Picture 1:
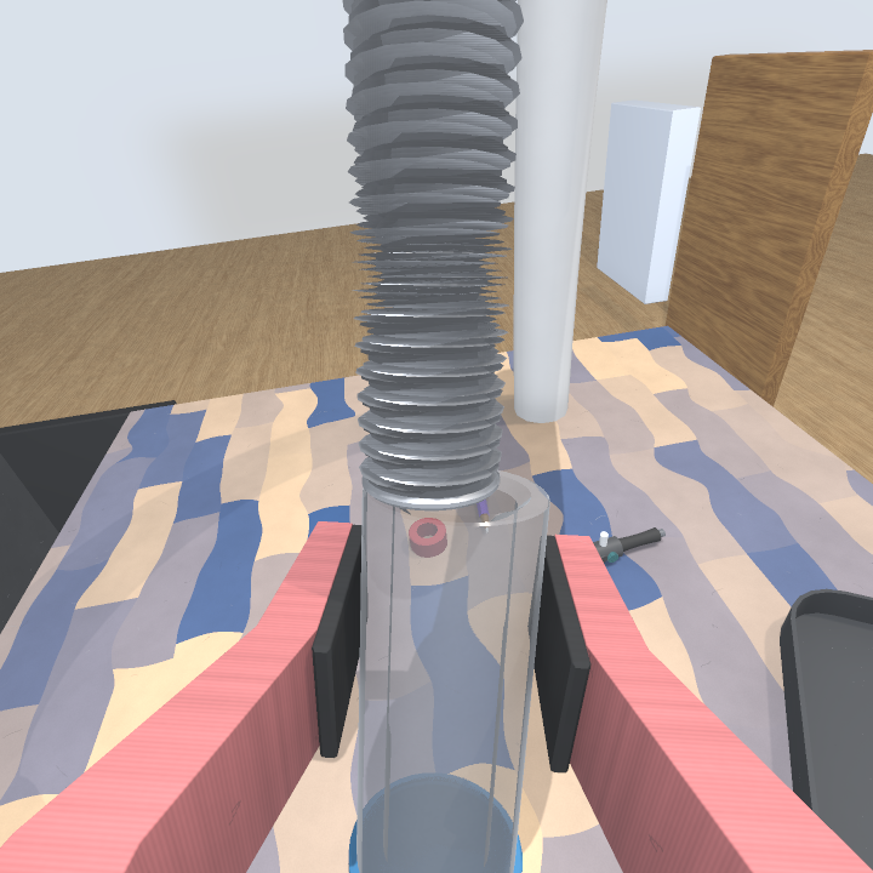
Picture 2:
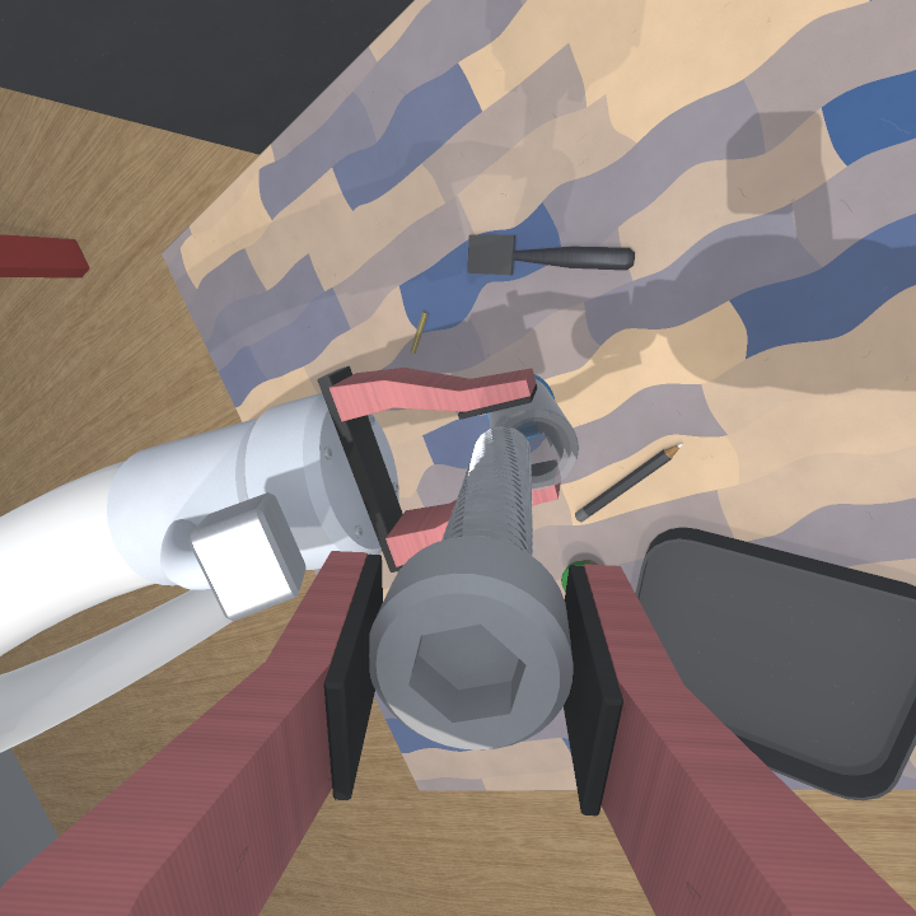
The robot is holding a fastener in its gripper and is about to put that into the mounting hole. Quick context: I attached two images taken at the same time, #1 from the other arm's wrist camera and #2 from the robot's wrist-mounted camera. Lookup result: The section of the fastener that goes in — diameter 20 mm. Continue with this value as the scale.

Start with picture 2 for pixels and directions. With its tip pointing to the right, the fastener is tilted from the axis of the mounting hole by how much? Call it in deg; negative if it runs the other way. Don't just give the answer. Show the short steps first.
Tip at (502, 452)
50 mm back along its center line: (493, 507)
If it were straight, that would be at (510, 509)
The difference has a component of 16.1 px to the left
At about 3.87 px/mm, that's 16.1 / 3.87 = 4.2 mm
Its rear end leans asin(4.2 / 50) = 5° that way, so its tip points to the right
Final answer: 5

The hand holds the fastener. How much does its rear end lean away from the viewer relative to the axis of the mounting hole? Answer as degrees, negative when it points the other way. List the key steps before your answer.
Tip at (502, 452)
50 mm back along its center line: (493, 507)
If it were straight, that would be at (510, 509)
The difference has a component of 5.8 px toward the viewer
At about 3.59 px/mm, that's 5.8 / 3.59 = 1.6 mm
Its rear end leans asin(1.6 / 50) = 2° that way, so its tip points away from the viewer
Final answer: -2

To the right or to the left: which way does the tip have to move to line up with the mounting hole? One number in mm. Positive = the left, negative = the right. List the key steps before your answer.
Tip at (502, 452), mounting hole at (535, 450)
Gap along the axis ≈ 4.1 mm
Pushed straight in, it lands at (502, 449)
Its miss has a component of 32.0 px to the left
Scale that way ≈ 2.86 px/mm
Offset = 32.0 / 2.86 = 11.2 mm
Final answer: -11.2

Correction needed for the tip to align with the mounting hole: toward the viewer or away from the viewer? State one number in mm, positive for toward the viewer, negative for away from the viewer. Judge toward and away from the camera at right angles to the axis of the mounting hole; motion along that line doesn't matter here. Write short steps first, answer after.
Picture 2: tip at (502, 452), mounting hole at (535, 450)
Picture 1: tip at (430, 483), mounting hole at (456, 488)
Let g be the gap along the axis, d the offset away from picture 2's camera, and s the offset to the right in picture 2
s ≈ -11.2 mm
In picture 2 it looks -3.0 mm out along the axis: 0.31 g + 0.95 d + 0.09 s = -3.0
In picture 1 it looks 0.5 mm out along the axis: 0.95 g + 0.31 s = 0.5
Solving: g = 4.2 mm, d = -3.5 mm
Final answer: -3.5
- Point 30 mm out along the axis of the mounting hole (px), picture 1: (466, 299)
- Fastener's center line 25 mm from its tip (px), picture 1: (431, 300)
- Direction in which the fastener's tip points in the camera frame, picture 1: [-0.01, 0.96, 0.29]
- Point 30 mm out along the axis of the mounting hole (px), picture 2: (545, 479)
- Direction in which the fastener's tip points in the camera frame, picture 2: [0.12, -0.29, 0.95]
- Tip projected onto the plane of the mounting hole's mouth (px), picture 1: (429, 511)

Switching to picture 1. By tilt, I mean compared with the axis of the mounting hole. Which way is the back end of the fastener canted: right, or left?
It's canted left.

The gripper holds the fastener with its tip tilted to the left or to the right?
The tip is tilted to the right.
